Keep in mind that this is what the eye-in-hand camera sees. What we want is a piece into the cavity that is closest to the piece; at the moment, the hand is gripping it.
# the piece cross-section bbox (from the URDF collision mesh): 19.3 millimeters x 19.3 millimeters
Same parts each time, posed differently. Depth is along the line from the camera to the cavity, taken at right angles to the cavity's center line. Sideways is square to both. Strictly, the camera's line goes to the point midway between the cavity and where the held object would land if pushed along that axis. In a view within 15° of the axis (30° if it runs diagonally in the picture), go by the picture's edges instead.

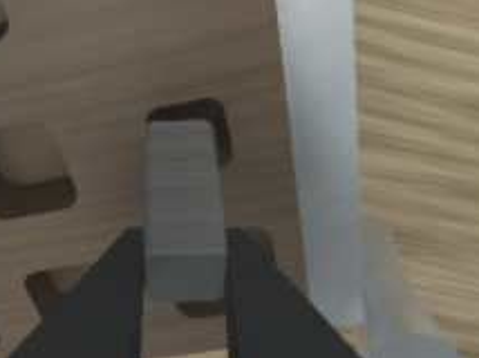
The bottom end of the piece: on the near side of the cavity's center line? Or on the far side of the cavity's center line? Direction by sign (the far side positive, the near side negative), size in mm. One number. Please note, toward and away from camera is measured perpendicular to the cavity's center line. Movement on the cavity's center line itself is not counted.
0.8

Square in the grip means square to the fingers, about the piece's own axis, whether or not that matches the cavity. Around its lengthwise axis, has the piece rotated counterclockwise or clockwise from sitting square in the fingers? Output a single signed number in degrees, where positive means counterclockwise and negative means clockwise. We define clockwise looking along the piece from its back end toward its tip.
0

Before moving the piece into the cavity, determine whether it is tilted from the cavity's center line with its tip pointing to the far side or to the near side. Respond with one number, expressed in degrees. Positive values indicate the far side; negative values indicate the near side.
-12
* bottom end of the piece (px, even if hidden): (179, 146)

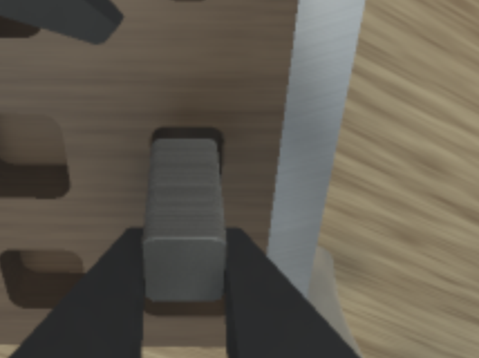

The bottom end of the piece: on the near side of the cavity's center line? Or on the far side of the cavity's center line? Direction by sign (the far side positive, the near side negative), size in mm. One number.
-3.9

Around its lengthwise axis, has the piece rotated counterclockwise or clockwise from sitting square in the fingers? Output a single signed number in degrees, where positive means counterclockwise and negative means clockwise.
0

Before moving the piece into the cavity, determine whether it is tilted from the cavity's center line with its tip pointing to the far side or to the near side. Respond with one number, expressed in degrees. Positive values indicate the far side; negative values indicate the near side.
2
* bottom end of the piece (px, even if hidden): (184, 166)

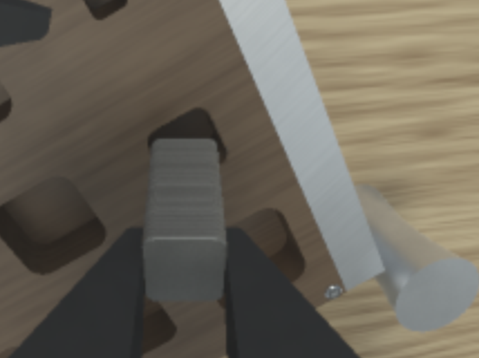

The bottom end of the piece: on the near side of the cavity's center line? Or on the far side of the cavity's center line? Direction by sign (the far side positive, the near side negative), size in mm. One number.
-4.8

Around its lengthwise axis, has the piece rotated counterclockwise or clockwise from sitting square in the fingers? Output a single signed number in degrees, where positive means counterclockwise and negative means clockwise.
0

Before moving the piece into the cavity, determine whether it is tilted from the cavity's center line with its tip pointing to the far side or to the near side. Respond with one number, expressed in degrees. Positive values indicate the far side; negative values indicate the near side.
-1
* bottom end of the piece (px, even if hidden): (184, 166)

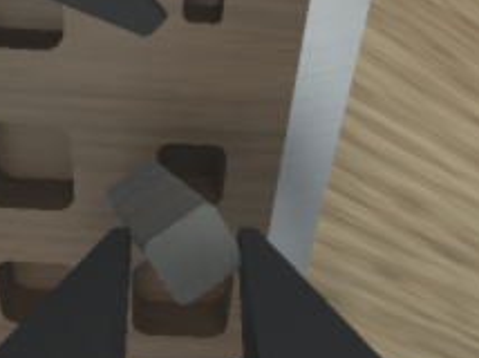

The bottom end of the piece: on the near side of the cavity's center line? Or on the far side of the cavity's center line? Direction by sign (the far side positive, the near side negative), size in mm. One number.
0.0

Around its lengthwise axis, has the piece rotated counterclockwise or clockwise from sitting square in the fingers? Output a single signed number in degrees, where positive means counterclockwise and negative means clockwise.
31

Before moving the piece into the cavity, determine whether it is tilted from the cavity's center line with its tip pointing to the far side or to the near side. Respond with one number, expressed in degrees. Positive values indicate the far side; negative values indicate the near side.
15
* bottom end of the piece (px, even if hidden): (144, 199)

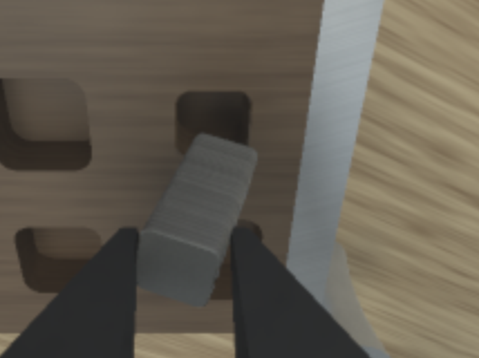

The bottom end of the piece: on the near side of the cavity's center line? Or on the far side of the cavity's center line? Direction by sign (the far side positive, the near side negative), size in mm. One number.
6.5

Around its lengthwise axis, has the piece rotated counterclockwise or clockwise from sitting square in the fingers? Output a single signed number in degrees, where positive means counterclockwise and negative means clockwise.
-10
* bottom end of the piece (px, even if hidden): (221, 167)
